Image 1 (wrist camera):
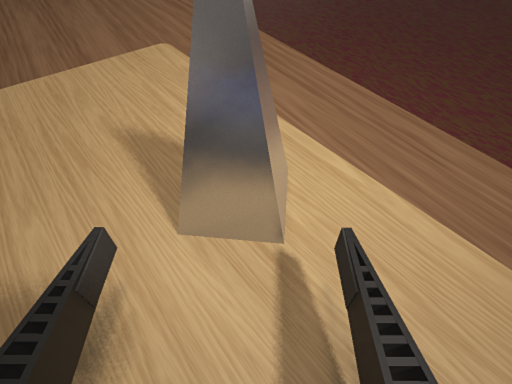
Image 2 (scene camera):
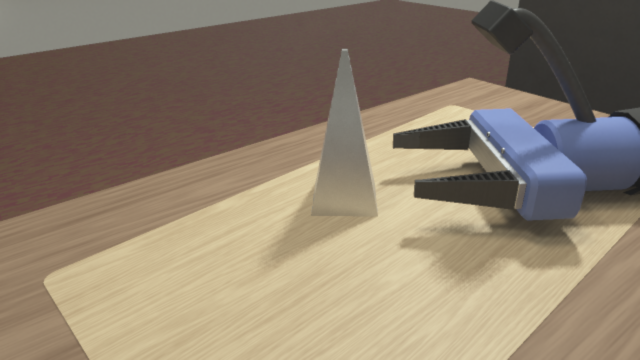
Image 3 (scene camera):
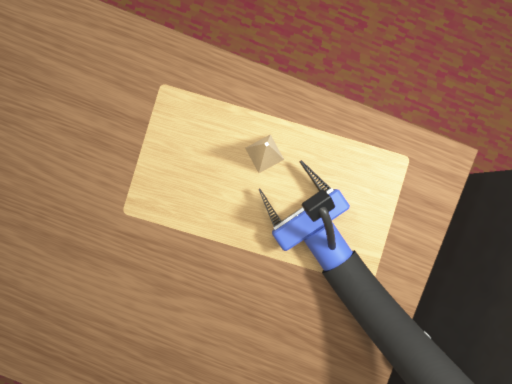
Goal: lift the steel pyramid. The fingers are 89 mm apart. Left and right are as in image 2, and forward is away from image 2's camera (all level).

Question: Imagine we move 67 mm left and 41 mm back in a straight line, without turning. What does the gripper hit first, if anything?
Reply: The steel pyramid
